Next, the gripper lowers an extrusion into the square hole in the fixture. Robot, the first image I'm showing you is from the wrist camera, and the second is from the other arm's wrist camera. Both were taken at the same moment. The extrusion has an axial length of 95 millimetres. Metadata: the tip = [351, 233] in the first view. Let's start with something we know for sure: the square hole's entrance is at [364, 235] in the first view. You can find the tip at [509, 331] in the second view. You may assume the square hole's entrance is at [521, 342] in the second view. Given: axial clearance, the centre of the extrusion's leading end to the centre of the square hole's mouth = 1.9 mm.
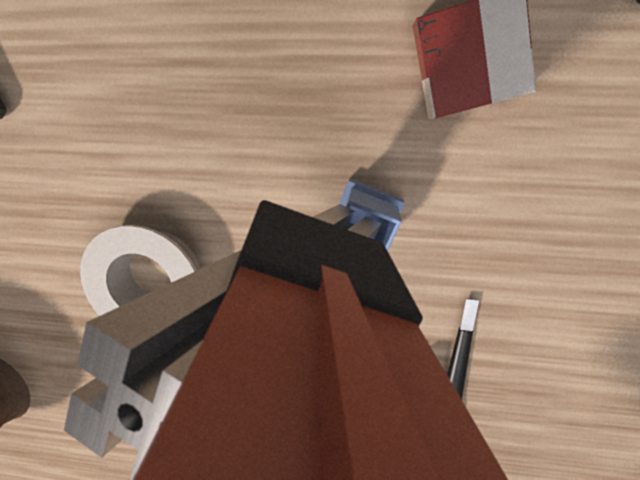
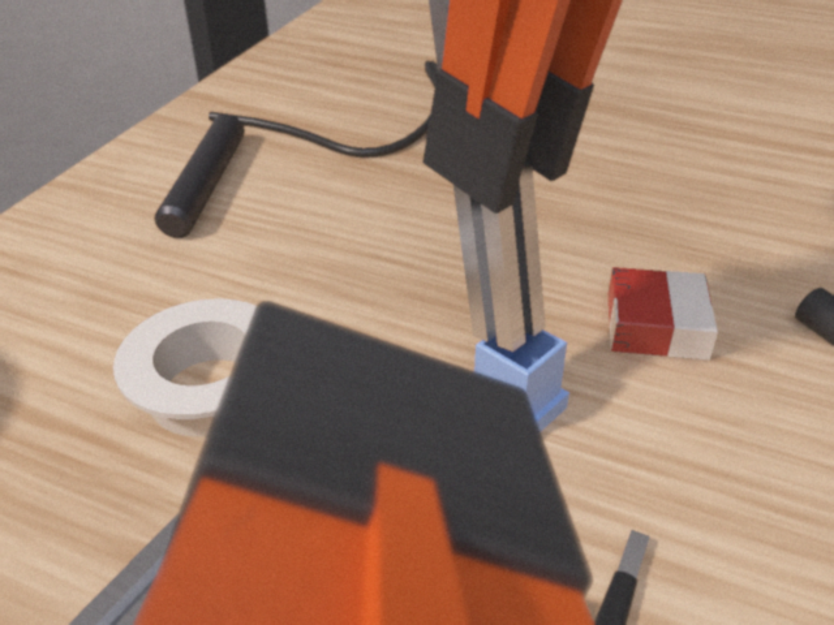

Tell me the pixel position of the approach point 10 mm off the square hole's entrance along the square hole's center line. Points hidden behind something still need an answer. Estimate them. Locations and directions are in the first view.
[363, 245]

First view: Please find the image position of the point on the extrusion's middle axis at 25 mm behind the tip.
[329, 251]

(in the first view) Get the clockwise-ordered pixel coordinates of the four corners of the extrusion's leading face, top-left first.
[340, 203], [381, 223], [362, 263], [323, 243]

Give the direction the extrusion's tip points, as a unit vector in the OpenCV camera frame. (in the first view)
[0.31, -0.21, 0.93]

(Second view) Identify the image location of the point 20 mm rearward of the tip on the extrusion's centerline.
[502, 271]

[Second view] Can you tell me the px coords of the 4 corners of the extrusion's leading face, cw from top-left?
[473, 336], [506, 313], [545, 327], [512, 351]

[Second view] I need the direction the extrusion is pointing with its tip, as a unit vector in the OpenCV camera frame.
[0.15, 0.86, 0.49]

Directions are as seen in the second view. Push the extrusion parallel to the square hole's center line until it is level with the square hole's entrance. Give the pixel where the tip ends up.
[508, 336]

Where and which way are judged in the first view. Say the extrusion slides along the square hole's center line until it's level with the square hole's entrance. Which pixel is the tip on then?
[351, 232]

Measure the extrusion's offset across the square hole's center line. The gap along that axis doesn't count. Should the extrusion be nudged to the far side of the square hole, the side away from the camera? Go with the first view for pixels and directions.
Yes

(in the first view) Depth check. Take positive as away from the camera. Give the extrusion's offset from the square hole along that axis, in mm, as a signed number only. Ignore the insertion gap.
-0.9

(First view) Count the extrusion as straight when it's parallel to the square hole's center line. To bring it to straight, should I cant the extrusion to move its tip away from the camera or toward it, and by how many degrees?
Tip toward the camera, 5°

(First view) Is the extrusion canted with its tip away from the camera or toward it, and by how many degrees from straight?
Tip away from the camera, 5°

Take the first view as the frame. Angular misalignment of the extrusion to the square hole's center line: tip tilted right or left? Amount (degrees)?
11 degrees right

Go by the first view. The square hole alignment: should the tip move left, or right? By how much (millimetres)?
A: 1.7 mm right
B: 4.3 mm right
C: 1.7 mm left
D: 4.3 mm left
B

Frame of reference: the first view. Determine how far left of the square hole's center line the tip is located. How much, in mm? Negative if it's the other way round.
4.3

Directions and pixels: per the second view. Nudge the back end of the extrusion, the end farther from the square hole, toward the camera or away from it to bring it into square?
Toward the camera

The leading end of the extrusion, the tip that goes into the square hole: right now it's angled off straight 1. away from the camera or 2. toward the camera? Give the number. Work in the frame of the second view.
2
